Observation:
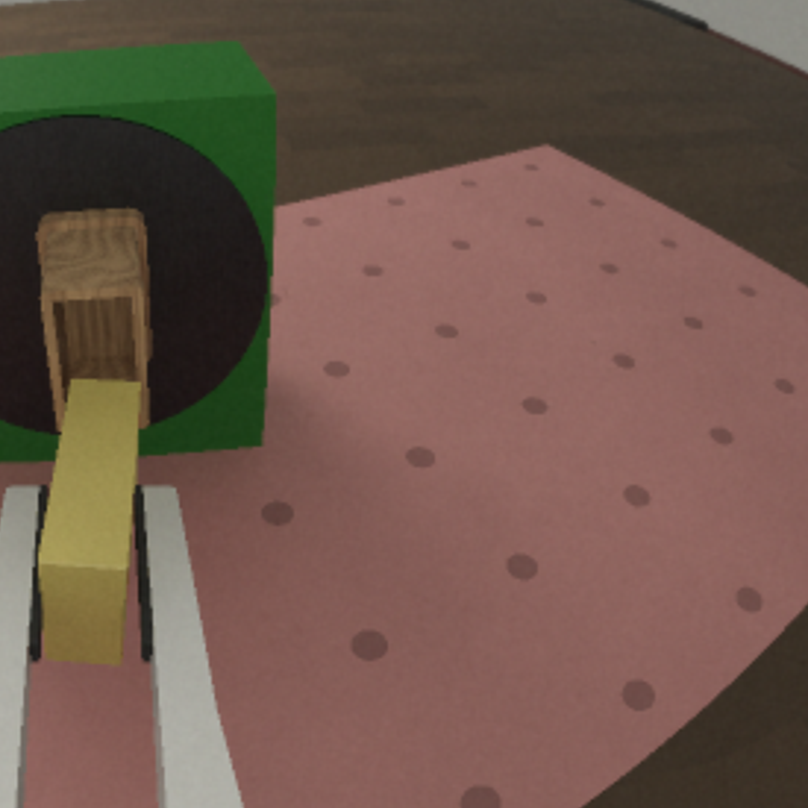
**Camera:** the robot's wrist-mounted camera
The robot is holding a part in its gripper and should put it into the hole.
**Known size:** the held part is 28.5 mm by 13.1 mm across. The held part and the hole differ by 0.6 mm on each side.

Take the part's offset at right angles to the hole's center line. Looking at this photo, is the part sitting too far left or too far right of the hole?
It's sitting too far right.

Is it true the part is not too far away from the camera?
No

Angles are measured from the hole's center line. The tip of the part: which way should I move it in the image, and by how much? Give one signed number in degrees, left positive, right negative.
5°

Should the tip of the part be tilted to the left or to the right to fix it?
The tip should be tilted to the left.

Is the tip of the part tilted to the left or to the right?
The tip is tilted to the right.

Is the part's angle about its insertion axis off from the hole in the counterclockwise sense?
No.

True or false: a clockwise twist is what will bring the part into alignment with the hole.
False

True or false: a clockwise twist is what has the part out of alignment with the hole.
True
